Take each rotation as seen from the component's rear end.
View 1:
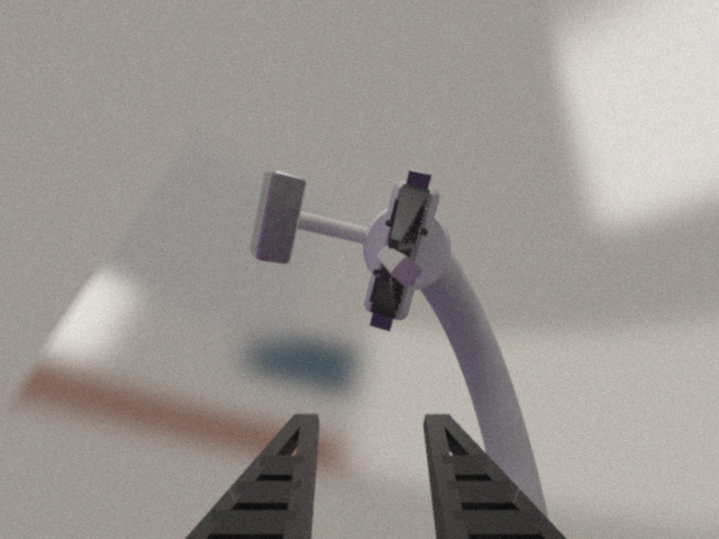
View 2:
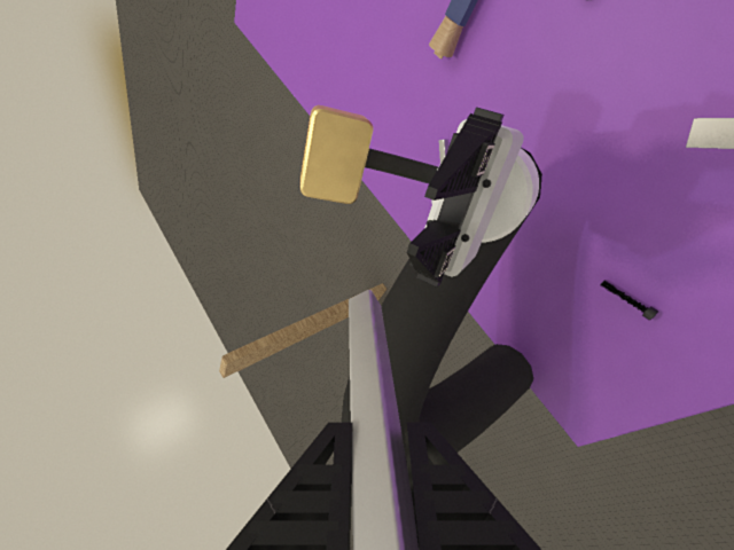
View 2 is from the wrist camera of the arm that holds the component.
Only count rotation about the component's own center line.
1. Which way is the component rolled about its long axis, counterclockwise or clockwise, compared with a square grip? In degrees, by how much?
counterclockwise, 28 deg
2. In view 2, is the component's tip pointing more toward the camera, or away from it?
away
